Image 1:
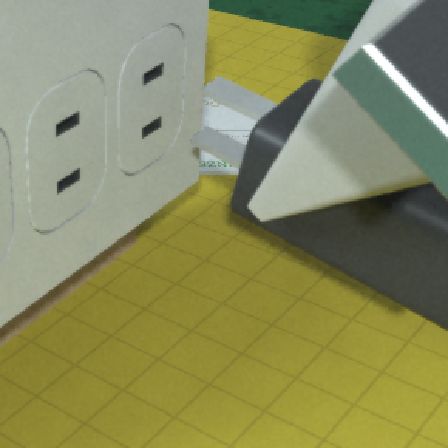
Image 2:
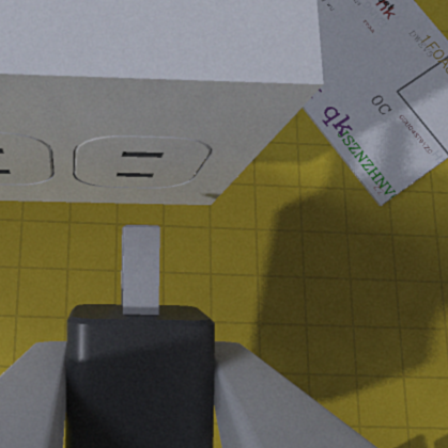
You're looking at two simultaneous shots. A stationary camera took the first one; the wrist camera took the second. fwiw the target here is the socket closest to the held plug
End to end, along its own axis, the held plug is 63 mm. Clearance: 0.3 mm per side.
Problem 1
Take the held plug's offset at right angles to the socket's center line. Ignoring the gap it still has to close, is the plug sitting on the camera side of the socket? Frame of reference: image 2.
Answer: Yes

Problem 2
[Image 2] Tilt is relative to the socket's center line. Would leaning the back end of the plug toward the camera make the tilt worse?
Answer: No

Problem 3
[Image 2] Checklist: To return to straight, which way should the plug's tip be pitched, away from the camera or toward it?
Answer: The tip should be pitched 11.6° away from the camera.
